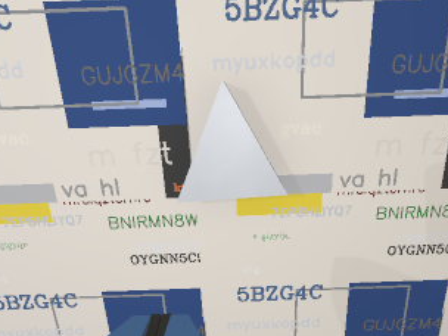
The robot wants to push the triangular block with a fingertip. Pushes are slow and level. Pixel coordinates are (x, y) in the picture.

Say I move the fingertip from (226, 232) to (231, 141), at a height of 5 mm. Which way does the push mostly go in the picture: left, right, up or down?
up

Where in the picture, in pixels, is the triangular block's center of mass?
(229, 157)

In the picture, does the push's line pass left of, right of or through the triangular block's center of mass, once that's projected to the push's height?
Through it

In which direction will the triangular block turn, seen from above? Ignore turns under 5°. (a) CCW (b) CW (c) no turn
c
